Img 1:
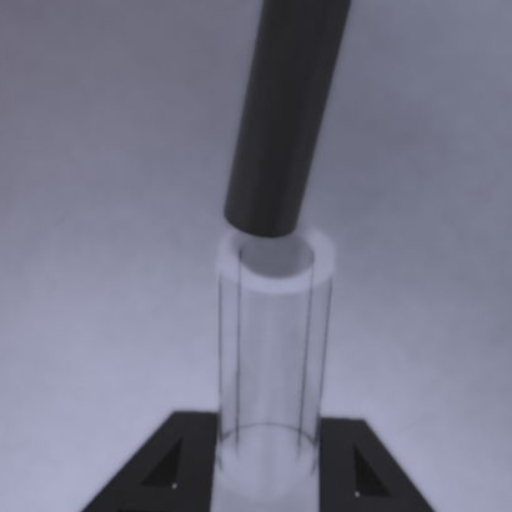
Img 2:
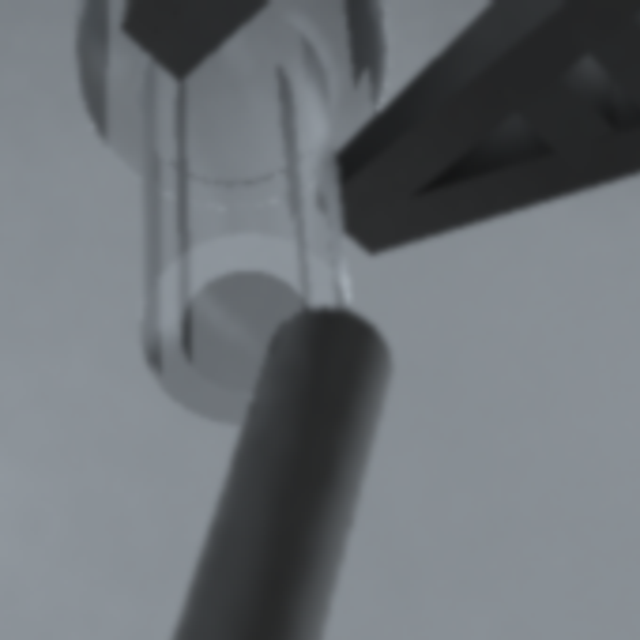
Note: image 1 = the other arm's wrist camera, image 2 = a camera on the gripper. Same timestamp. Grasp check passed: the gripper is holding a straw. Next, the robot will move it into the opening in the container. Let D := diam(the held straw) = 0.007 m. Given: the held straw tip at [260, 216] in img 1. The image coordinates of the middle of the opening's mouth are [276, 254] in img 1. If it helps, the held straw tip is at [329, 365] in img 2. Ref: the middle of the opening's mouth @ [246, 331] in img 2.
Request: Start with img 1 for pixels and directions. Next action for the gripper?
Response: Swing the straw's rear end 9° left and 6° closer to the camera, pivoting on its tip. Move the straw 1.7 mm right and 4.5 mm farther from the camera. Then guide it straight in.
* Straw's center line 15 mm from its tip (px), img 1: [293, 63]
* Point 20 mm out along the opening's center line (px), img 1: [285, 72]
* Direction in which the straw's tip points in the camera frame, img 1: [-0.19, 0.76, 0.62]
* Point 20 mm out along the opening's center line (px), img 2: [256, 516]
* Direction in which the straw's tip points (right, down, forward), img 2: [0.18, -0.64, 0.75]
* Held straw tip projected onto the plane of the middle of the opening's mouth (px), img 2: [323, 296]
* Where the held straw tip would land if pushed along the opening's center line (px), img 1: [258, 282]
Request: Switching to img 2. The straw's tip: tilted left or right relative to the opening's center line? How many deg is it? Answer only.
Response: Right, 10°
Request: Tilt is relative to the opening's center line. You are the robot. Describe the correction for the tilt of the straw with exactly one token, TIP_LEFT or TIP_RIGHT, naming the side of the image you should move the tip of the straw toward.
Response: TIP_LEFT
